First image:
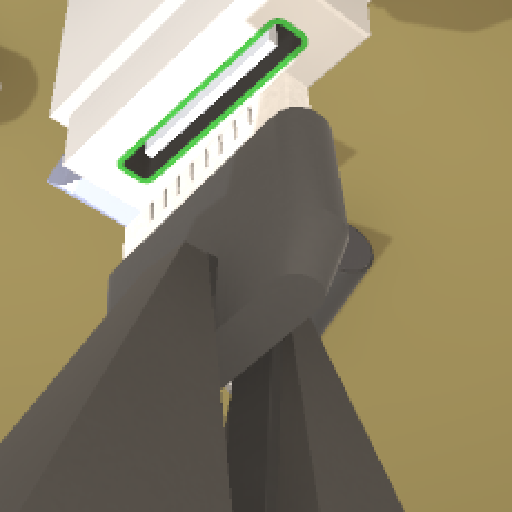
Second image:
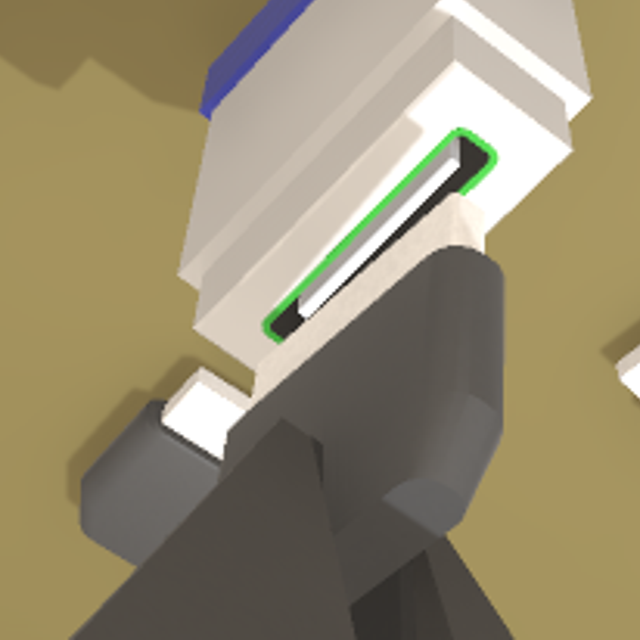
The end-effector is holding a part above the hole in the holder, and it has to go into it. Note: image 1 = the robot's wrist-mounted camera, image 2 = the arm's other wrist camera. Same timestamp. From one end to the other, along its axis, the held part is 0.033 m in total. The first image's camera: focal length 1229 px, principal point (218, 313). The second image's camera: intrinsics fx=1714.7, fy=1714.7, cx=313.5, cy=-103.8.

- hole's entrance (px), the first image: (207, 106)
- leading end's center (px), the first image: (211, 162)
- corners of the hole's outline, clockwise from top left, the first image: (120, 164), (277, 21), (304, 41), (146, 180)
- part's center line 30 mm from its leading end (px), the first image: (220, 338)
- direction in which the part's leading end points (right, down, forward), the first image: [-0.03, -0.69, 0.72]
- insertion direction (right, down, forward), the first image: [0.02, -0.77, 0.64]
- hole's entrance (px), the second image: (377, 244)
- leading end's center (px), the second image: (367, 291)
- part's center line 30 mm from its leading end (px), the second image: (339, 547)
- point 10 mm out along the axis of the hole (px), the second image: (375, 304)
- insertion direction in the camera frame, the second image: [0.05, -0.38, 0.92]
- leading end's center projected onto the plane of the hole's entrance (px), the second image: (369, 237)
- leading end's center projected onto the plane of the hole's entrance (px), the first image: (213, 111)

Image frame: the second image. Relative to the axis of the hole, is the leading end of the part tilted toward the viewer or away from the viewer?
toward

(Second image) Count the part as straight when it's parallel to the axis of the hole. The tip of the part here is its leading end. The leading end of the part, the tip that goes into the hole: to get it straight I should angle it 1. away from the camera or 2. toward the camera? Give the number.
1

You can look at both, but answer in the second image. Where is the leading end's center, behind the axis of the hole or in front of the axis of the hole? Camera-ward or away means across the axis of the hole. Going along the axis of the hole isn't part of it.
in front

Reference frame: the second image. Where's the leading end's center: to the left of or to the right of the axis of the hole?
left

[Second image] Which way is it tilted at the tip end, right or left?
right
